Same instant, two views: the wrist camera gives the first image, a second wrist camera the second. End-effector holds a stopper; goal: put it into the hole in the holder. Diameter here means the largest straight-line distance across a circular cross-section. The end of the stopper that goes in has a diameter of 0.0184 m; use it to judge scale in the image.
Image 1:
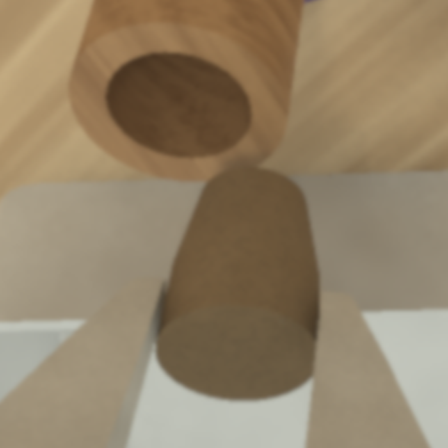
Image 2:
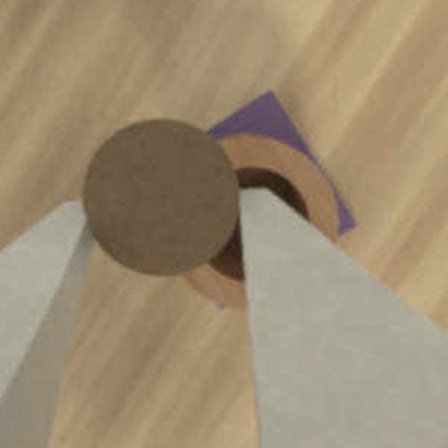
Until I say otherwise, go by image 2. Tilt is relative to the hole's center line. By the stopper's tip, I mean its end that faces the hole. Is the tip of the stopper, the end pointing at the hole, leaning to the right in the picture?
Yes
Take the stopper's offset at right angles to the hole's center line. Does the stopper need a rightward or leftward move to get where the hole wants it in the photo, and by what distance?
Rightward, 11 mm
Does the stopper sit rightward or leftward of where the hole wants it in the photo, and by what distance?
Leftward, 11 mm
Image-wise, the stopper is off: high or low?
High
